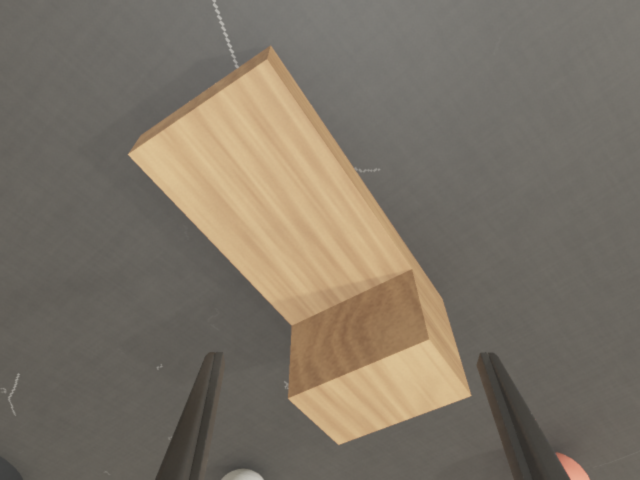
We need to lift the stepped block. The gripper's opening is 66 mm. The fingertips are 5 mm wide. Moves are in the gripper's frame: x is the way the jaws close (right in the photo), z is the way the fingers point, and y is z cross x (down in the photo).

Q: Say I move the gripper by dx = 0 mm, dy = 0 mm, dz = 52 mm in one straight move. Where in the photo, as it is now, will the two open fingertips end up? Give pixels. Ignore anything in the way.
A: (246, 240) and (438, 241)

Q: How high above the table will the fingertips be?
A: 24 mm

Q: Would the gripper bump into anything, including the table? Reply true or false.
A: false

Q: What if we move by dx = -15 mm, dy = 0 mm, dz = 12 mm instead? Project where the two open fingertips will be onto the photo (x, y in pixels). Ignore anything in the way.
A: (175, 324) and (411, 324)

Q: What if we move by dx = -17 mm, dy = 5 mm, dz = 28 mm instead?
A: (183, 297) and (395, 297)
